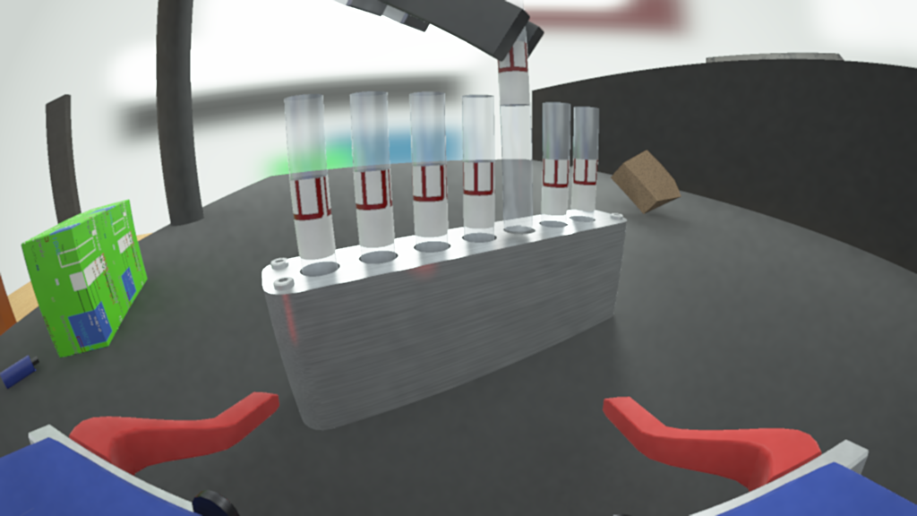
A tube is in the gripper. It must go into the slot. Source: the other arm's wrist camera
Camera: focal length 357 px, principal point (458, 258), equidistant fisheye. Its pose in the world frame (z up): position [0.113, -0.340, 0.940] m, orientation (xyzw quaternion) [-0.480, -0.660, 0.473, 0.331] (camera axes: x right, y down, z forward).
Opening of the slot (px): (519, 229)
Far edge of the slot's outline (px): (519, 225)
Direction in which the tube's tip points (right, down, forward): [0.05, 0.94, 0.33]
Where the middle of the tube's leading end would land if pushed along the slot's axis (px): (518, 233)

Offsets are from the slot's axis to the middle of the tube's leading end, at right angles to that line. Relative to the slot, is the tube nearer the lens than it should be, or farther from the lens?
Nearer

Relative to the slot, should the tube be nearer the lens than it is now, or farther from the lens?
Farther

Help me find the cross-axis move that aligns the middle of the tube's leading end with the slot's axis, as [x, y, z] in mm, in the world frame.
[-4.7, -0.3, 0.0]

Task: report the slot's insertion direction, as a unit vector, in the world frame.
[0.00, 0.00, -1.00]

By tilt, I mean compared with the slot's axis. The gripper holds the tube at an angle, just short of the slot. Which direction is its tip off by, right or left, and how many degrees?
Right, 2 degrees

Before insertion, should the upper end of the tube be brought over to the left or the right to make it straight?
right

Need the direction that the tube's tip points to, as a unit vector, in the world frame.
[-0.01, 0.04, -1.00]
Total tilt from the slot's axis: 2°
